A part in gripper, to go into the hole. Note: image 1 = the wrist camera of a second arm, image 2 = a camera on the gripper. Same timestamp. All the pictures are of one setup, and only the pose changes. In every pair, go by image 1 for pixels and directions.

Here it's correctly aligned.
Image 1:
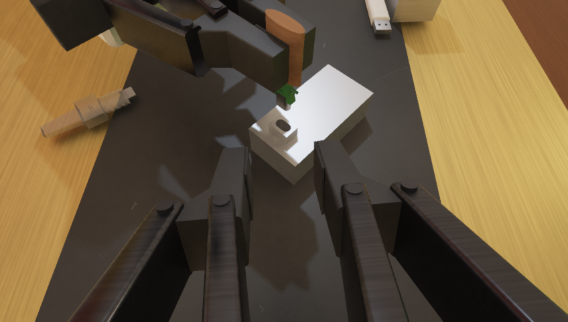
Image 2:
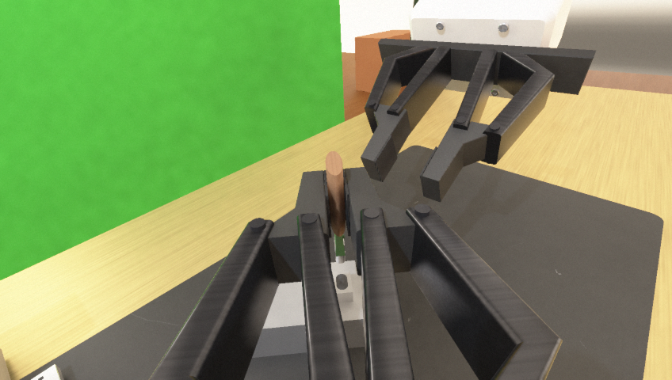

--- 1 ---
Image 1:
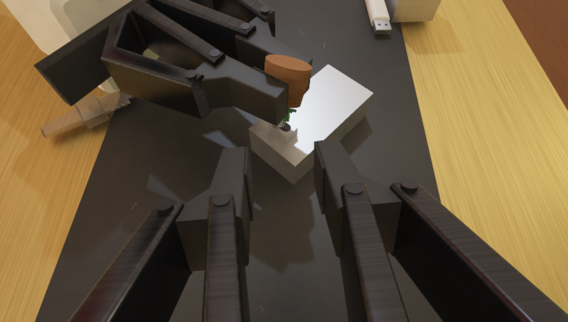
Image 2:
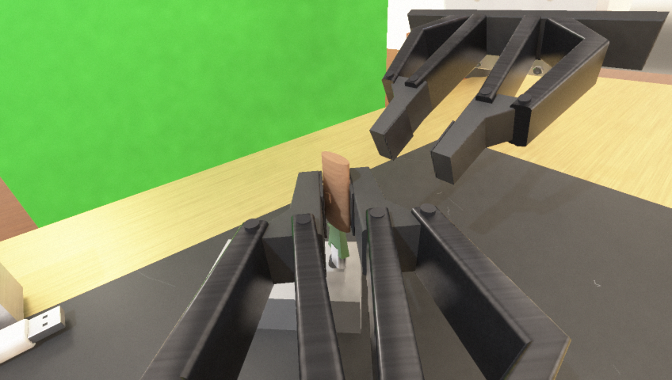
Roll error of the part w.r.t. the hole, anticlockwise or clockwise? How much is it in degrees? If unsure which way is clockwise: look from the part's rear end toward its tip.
Anticlockwise, 32.7°
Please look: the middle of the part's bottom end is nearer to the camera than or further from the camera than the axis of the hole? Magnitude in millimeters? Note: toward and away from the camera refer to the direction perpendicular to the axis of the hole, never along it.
Further, 1 mm
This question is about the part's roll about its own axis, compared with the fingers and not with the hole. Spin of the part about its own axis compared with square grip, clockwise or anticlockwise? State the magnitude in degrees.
Anticlockwise, 23.8°
